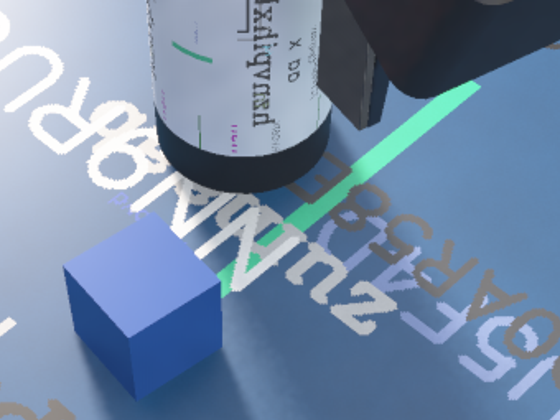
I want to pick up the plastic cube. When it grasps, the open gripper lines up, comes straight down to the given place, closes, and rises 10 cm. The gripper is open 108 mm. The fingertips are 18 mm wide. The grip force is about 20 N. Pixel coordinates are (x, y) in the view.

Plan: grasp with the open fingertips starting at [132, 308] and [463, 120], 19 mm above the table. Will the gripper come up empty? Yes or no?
Yes
